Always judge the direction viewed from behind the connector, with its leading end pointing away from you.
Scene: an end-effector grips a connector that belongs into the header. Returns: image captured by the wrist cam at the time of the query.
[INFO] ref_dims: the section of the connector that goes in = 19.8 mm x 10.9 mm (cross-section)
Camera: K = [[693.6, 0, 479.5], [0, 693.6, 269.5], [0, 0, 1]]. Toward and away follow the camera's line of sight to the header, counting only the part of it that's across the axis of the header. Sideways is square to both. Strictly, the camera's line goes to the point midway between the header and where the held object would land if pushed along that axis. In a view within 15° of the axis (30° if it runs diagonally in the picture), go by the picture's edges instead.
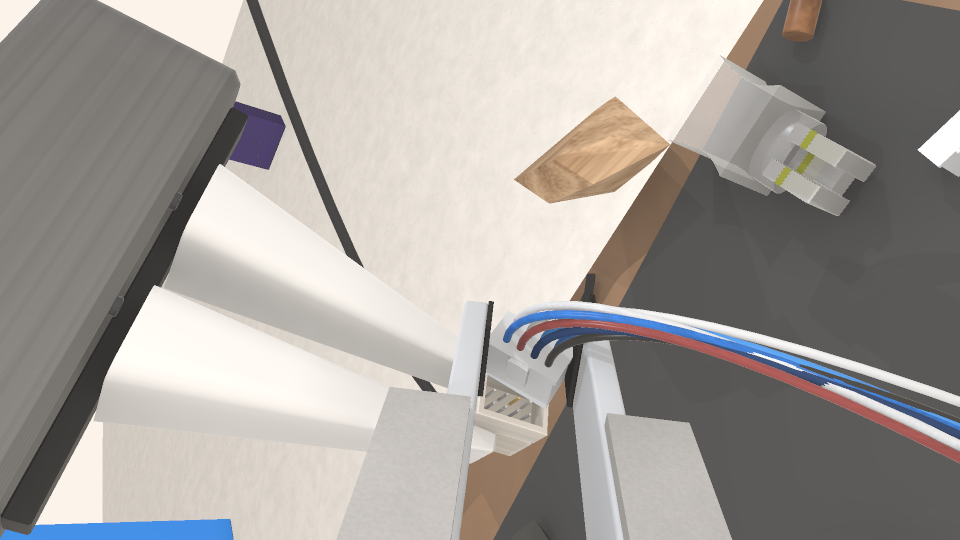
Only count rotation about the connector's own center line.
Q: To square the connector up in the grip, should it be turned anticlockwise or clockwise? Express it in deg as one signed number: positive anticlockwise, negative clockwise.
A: 26
